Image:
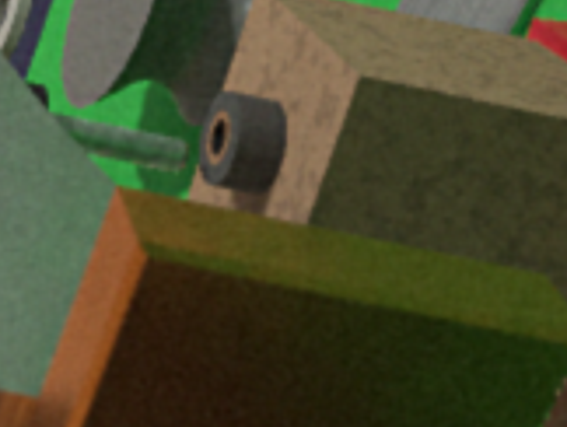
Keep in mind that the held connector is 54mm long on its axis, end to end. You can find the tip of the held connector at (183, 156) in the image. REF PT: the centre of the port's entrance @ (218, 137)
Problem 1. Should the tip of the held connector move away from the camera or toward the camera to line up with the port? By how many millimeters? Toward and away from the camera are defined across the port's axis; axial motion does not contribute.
Toward, 2.4 mm
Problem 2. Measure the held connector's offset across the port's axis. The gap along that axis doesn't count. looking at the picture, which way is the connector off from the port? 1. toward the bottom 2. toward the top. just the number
1
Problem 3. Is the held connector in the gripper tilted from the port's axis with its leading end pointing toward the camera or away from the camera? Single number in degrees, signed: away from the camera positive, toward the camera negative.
0
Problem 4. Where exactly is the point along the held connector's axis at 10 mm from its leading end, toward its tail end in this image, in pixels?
(100, 139)
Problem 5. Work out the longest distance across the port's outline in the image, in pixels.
37 px
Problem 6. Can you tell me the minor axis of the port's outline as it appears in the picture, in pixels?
14 px
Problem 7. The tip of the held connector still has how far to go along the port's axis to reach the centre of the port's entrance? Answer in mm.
2.8 mm
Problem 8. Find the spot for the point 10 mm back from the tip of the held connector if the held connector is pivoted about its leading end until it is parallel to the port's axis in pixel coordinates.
(100, 139)
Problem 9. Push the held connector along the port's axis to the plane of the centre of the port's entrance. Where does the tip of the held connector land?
(206, 161)
